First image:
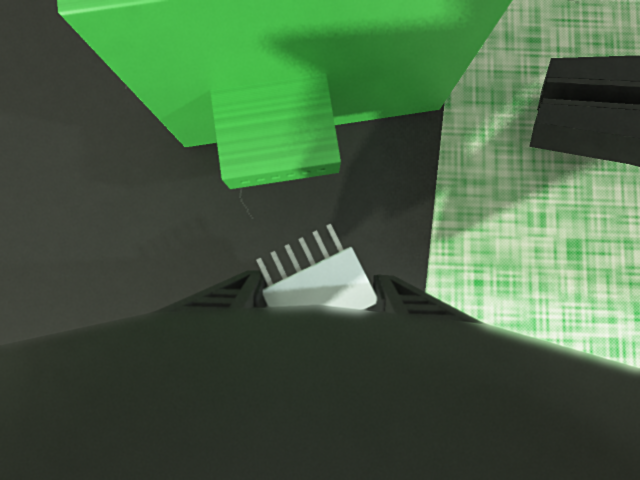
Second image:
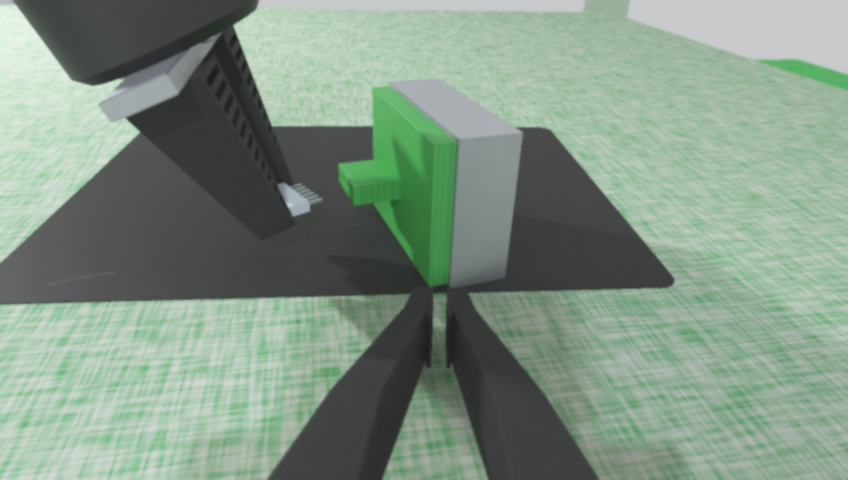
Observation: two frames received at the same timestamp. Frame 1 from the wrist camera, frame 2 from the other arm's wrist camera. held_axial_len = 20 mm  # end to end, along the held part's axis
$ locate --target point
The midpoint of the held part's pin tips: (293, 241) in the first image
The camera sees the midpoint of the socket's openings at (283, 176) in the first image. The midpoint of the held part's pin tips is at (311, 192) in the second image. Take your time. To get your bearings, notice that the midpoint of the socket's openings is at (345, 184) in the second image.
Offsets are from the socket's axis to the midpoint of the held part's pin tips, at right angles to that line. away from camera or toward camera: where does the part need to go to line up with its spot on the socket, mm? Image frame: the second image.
toward camera, 0.6 mm

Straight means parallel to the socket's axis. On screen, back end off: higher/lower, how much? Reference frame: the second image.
Lower, 8.7°

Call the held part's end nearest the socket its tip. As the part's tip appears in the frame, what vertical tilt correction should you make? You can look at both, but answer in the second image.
Tip tilted down

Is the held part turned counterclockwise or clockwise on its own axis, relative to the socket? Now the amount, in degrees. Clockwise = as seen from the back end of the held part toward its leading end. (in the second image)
0.0°

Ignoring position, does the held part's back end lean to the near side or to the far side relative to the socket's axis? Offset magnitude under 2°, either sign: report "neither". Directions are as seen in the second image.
near side

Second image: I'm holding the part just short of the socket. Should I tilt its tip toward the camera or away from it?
Toward the camera.
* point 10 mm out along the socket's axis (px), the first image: (289, 219)
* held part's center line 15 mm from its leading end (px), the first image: (322, 302)
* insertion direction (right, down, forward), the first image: [-0.15, -0.98, 0.12]
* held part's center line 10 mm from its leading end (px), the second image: (289, 198)
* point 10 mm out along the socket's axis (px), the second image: (322, 186)
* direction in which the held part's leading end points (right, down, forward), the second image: [0.78, -0.31, 0.54]
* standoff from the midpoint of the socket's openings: 15.0 mm
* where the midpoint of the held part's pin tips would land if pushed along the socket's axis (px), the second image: (346, 187)
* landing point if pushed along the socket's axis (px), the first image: (284, 177)

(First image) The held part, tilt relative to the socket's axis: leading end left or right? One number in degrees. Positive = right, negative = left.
-17.3

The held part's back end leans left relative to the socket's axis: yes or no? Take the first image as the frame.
no
